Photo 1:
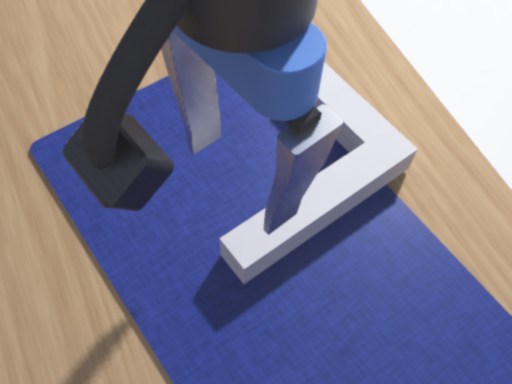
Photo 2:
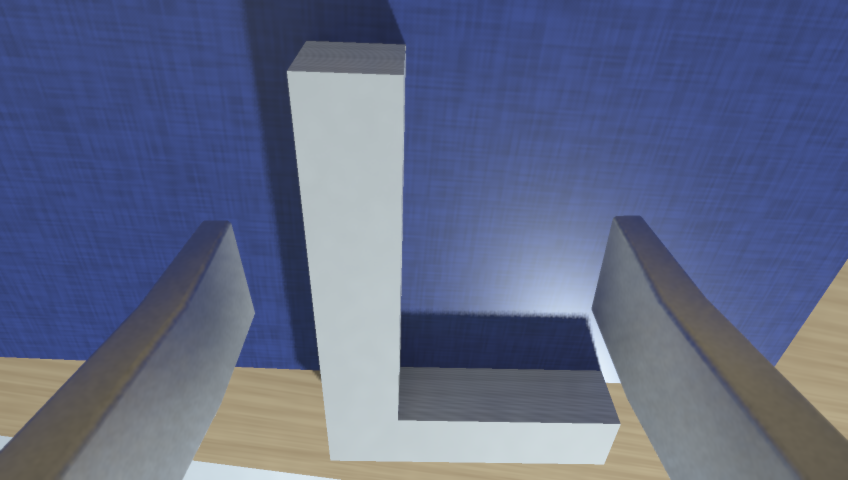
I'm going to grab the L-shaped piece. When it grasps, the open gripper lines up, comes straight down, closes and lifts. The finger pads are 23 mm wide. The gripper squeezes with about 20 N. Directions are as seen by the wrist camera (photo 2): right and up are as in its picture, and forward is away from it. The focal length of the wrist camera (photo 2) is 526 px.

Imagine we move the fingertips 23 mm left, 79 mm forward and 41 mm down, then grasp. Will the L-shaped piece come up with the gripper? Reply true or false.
false

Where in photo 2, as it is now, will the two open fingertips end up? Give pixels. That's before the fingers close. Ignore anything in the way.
(254, 379) and (453, 377)

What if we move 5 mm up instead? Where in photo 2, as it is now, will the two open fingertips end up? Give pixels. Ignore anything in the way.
(243, 244) and (601, 240)

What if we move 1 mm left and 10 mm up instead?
(237, 215) and (595, 211)

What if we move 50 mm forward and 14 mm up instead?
(304, 211) and (541, 208)

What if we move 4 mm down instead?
(243, 294) and (601, 290)
